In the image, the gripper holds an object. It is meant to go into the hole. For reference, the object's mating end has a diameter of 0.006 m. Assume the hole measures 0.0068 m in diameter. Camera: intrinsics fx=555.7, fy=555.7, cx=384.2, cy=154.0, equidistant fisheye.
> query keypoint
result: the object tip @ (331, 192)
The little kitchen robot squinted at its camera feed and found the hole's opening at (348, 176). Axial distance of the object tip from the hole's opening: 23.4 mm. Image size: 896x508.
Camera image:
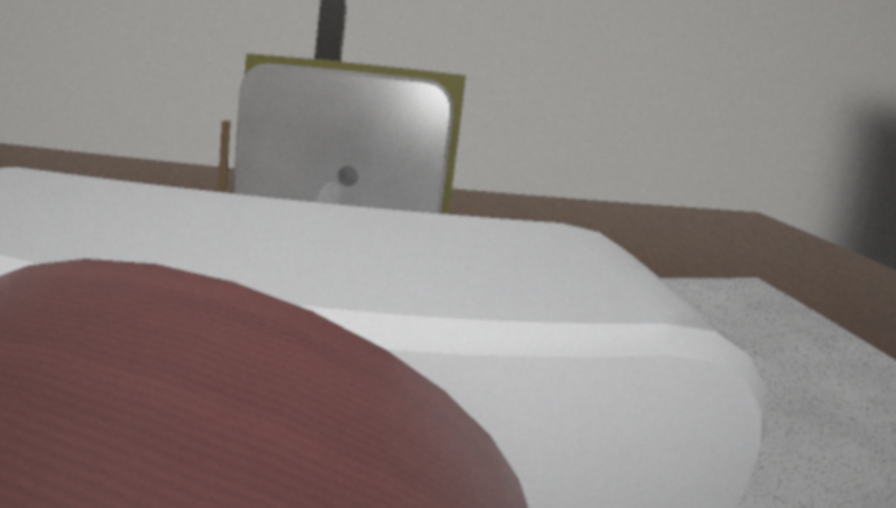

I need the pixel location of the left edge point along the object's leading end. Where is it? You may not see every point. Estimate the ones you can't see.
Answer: (321, 192)
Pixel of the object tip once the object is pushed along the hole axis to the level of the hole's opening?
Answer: (347, 177)
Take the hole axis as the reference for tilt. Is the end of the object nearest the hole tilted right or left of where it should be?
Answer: left
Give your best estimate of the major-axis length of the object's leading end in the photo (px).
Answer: 21 px
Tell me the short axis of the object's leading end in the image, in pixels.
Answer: 20 px
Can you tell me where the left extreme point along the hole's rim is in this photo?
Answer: (337, 175)
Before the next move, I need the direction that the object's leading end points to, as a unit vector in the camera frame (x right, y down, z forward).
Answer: [0.00, -0.17, 0.99]
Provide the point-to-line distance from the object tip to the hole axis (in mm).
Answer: 0.4 mm
